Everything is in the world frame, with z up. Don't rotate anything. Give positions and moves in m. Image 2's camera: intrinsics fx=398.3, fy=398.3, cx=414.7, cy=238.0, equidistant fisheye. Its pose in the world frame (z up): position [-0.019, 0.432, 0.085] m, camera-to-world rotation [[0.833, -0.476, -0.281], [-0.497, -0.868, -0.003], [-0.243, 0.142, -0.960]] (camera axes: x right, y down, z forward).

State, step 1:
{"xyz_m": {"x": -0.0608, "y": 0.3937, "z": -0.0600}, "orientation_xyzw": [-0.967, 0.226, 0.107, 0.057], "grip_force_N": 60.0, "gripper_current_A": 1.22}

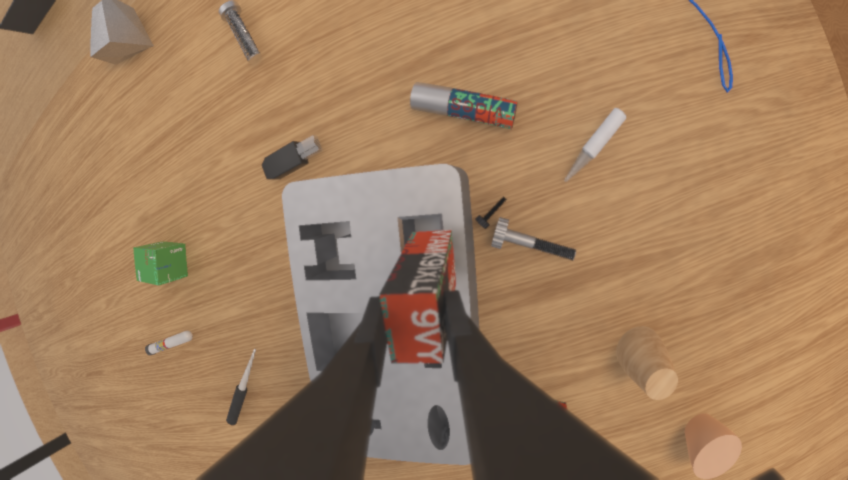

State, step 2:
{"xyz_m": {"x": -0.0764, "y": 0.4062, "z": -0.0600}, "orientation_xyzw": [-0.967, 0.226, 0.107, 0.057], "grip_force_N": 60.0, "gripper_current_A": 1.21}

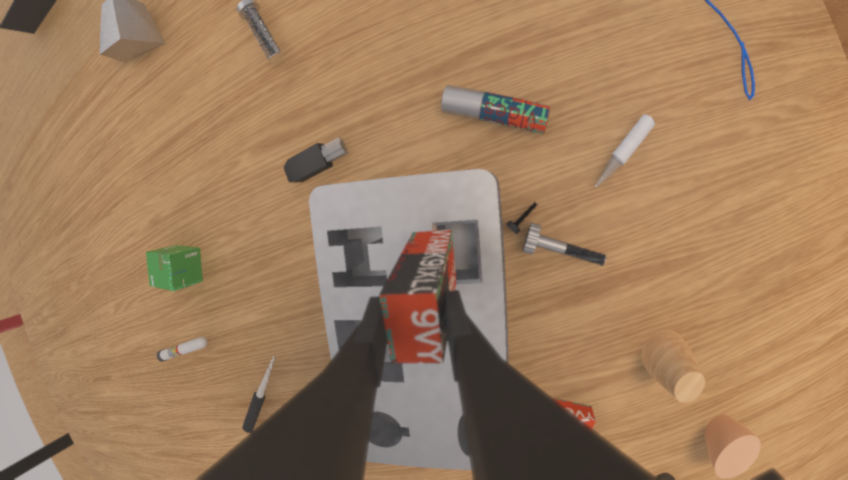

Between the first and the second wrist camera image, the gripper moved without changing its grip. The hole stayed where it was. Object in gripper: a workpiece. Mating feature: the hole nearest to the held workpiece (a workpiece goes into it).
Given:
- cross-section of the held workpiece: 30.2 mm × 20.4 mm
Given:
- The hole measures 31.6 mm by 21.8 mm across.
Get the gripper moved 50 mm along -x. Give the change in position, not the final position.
{"x": -0.0500, "y": 0.0000, "z": 0.0000}
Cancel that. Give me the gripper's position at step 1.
{"x": -0.0608, "y": 0.3937, "z": -0.0600}
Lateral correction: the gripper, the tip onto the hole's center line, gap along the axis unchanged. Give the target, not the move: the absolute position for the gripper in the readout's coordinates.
{"x": -0.0669, "y": 0.4018, "z": -0.0600}
